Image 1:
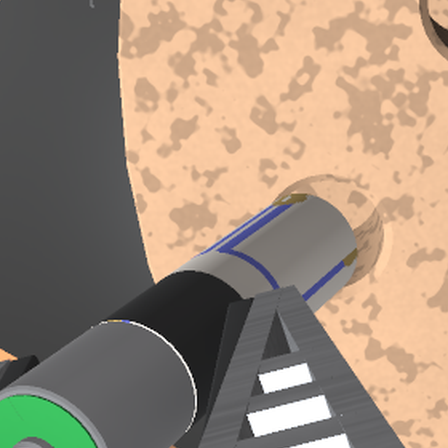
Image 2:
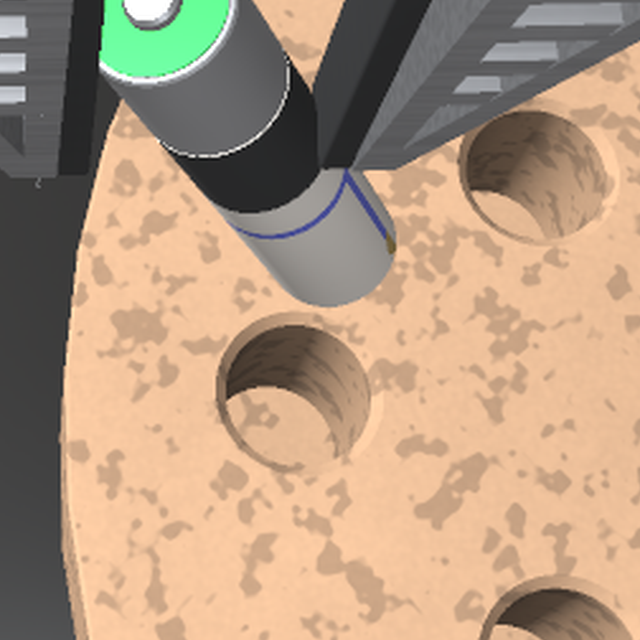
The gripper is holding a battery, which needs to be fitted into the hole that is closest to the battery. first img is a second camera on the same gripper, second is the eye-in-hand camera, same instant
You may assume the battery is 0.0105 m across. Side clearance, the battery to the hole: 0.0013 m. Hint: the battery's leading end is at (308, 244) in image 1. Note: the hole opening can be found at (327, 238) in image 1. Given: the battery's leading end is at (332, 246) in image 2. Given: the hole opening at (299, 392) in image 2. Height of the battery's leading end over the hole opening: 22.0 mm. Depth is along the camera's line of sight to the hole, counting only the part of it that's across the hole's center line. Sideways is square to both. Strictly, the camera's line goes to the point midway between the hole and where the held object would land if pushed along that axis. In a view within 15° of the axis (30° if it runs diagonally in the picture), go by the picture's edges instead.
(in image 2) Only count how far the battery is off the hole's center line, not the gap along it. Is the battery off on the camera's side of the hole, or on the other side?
the other side
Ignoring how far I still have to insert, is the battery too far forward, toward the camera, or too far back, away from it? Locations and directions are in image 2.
It's too far back.
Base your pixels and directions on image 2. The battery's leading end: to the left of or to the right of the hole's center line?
left
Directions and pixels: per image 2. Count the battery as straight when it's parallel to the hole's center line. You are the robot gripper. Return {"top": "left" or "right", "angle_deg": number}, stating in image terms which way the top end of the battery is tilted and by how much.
{"top": "left", "angle_deg": 21}
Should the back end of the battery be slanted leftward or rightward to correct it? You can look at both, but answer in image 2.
It should be slanted rightward.
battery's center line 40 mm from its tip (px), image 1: (76, 431)
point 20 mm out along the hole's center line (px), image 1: (324, 297)
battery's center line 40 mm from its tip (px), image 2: (176, 34)
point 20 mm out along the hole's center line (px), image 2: (332, 329)
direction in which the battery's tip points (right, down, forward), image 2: [0.39, 0.40, 0.83]
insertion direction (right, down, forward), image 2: [0.01, 0.39, 0.92]
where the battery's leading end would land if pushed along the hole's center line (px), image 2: (297, 324)
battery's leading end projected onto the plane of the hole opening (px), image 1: (314, 186)
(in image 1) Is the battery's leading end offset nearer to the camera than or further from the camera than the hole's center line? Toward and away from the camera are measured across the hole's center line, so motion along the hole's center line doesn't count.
nearer
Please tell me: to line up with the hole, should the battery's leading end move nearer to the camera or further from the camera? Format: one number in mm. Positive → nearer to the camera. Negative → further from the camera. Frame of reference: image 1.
-6.0
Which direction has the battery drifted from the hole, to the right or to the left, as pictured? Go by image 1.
It has drifted to the left.
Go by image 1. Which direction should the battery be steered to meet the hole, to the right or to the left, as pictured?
It should be steered to the right.
